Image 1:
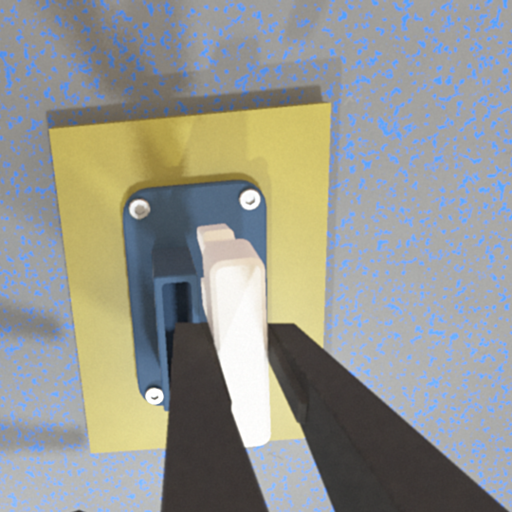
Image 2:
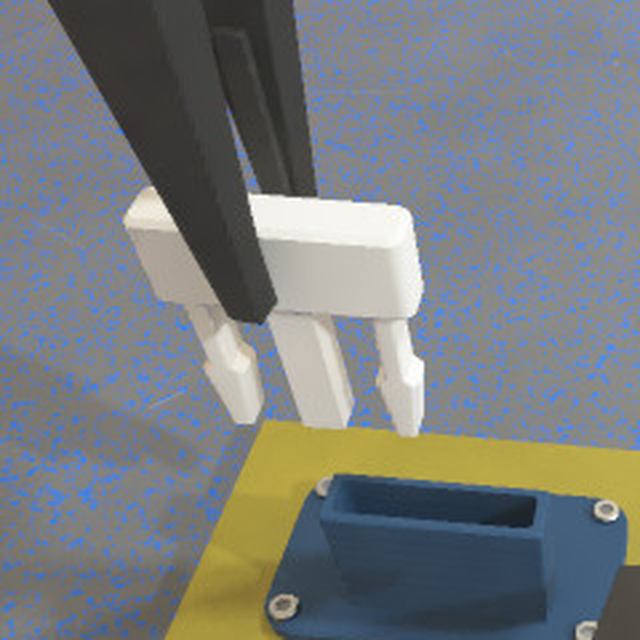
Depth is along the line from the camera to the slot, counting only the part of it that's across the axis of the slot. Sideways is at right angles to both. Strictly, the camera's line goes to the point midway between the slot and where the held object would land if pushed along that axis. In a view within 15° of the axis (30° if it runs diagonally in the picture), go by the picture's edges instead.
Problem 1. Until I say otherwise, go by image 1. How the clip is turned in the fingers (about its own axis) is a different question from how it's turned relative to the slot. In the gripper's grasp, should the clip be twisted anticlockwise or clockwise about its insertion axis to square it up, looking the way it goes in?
Clockwise
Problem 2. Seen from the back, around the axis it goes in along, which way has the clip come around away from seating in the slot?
Counterclockwise
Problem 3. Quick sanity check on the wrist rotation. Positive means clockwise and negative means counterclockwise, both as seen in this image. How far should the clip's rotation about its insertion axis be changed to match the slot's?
2°
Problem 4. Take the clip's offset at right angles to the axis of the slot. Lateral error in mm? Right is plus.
13.2 mm
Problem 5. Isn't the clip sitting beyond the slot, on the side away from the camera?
No
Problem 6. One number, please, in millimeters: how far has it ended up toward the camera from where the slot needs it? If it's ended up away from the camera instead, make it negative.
+18.1 mm
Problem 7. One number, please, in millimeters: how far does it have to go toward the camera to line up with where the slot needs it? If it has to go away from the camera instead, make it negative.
-18.1 mm
